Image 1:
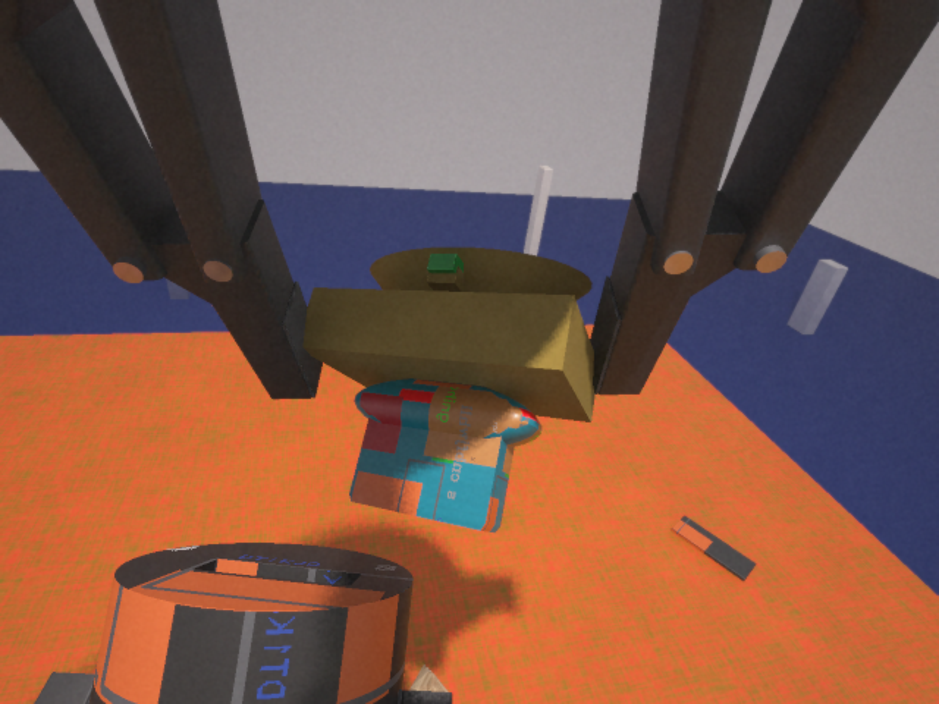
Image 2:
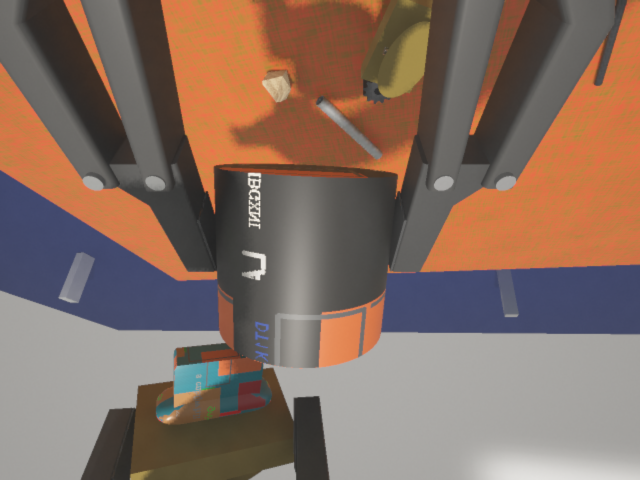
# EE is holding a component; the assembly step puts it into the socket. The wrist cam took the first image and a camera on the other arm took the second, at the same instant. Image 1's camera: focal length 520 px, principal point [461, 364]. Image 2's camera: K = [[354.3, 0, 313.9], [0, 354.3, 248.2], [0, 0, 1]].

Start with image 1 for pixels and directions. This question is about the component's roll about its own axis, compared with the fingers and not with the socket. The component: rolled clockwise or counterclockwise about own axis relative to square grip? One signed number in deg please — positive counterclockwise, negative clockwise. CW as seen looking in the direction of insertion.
-20
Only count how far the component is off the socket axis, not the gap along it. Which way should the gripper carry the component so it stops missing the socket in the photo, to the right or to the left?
It should carry it to the left.
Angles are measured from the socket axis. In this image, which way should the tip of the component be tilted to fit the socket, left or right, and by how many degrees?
Right, 7 degrees
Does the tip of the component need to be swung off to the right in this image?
Yes.
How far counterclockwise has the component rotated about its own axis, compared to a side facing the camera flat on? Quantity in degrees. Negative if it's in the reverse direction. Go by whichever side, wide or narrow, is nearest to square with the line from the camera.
-25
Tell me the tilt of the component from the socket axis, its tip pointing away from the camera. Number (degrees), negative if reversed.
-5
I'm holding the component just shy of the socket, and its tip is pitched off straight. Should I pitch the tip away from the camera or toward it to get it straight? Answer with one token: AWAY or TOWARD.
AWAY
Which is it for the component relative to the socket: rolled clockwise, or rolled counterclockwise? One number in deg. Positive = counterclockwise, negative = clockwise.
-20
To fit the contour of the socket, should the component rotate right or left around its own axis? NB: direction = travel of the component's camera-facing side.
Right
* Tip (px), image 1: [422, 517]
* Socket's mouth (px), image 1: [280, 571]
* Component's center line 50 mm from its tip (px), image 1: [468, 302]
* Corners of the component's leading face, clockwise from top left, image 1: [350, 501], [373, 505], [495, 532], [480, 530]
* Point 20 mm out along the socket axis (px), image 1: [294, 473]
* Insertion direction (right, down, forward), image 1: [-0.09, 0.98, -0.17]
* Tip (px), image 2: [219, 351]
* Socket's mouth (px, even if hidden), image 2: [296, 323]
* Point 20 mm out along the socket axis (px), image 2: [294, 371]
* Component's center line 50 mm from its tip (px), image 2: [213, 447]
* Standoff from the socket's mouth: 13.4 mm
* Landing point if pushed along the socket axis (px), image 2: [218, 319]
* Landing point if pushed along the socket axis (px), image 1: [415, 583]
